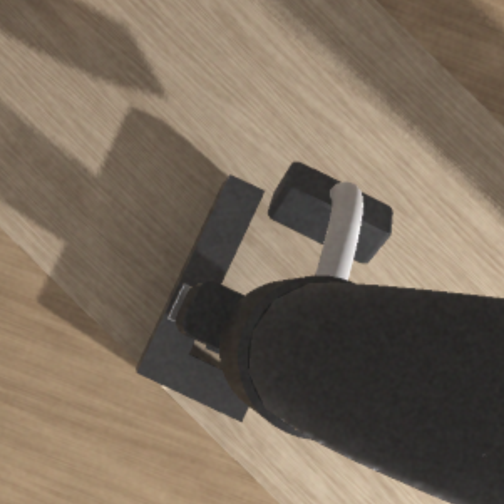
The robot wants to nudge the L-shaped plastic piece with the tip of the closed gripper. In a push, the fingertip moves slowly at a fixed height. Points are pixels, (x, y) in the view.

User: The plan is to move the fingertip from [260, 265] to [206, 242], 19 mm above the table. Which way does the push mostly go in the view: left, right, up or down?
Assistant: left

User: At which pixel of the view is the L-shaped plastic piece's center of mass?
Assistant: [201, 309]

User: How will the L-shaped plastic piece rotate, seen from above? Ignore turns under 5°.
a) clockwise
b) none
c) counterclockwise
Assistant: c
